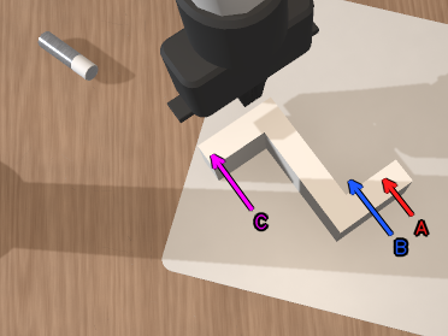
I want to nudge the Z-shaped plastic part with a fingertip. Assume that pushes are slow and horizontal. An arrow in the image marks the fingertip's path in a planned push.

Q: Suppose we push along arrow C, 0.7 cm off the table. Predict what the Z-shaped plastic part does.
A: It slides, and turns clockwise by about 10° (seen from above).
